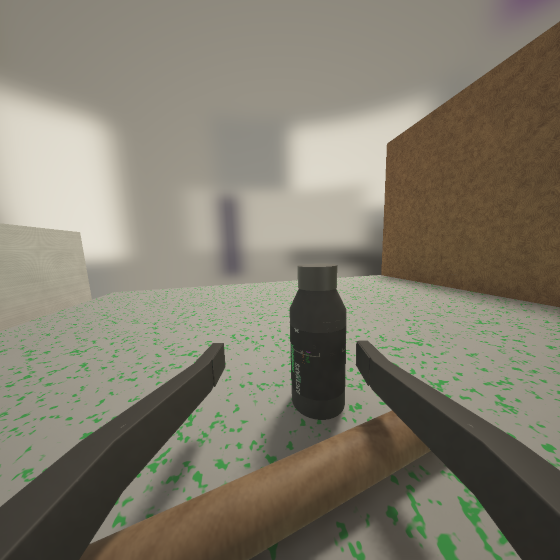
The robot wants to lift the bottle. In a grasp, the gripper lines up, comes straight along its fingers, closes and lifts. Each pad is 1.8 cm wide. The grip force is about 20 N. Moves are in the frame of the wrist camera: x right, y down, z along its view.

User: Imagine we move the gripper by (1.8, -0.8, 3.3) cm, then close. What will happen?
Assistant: It's held firmly, and lifts cleanly.
